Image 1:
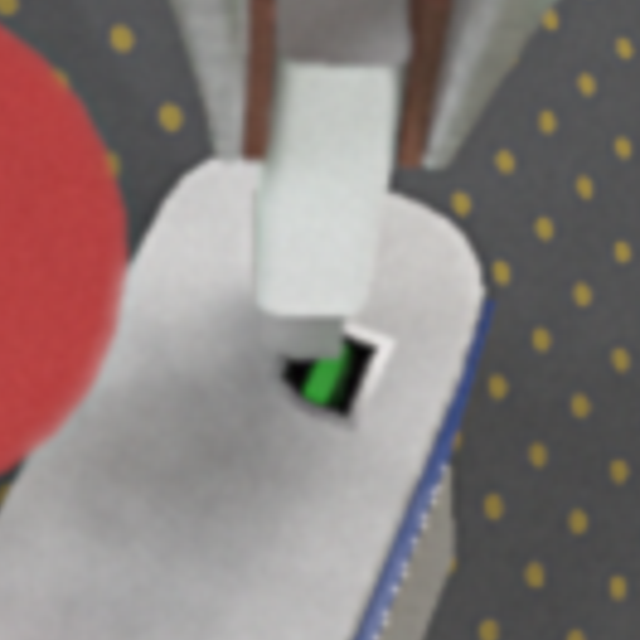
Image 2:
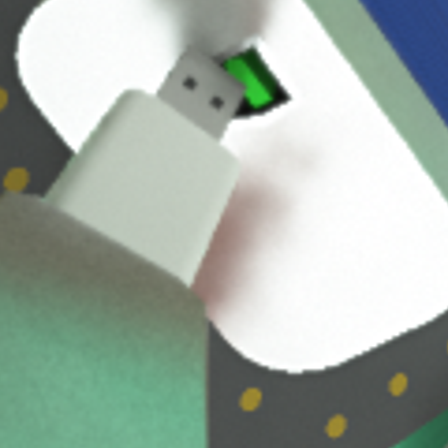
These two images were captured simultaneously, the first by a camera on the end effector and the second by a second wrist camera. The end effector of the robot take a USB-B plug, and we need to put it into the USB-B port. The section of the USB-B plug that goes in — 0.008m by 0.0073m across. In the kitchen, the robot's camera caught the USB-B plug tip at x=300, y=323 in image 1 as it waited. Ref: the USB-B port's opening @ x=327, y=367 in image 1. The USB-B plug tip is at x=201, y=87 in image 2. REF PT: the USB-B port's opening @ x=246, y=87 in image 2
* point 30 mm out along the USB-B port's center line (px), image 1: x=349, y=206
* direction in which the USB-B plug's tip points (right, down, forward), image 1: [-0.05, 0.63, 0.77]
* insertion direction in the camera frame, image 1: [-0.03, 0.54, 0.84]
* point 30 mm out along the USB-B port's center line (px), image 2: x=180, y=305
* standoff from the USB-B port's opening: 0.7 mm
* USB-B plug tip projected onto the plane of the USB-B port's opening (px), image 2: x=202, y=84
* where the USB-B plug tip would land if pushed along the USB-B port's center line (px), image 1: x=299, y=326
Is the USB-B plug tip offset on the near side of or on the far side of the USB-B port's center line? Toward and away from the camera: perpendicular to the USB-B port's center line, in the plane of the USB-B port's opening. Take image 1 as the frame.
far side
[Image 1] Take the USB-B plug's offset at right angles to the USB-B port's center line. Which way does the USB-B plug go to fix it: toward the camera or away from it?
Toward the camera, 3.9 mm.
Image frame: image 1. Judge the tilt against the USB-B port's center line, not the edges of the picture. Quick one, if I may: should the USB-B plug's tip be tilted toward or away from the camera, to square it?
Away
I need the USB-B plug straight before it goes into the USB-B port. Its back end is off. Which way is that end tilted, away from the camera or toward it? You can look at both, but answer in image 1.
Away from the camera.
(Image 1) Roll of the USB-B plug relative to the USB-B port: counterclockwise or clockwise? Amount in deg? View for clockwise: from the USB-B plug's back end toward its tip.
counterclockwise, 22.6°
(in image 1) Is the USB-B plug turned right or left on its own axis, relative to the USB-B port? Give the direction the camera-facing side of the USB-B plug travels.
right
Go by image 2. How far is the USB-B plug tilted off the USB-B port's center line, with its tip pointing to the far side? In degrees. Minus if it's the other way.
3.3
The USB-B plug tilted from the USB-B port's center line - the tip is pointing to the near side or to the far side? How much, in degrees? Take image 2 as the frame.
far side, 3.3°
